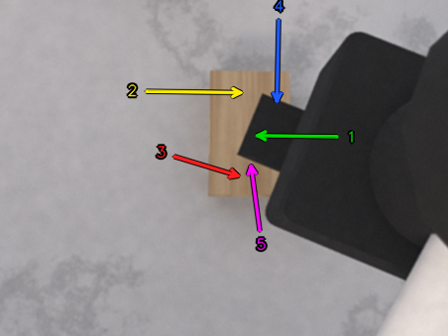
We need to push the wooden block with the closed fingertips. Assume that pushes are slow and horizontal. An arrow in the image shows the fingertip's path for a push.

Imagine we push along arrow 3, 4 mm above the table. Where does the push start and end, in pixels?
From (174, 156) to (238, 175)

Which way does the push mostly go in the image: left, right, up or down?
right

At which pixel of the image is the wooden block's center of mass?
(247, 135)

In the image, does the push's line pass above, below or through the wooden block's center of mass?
Below it

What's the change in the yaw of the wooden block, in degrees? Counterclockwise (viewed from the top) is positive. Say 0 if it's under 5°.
29
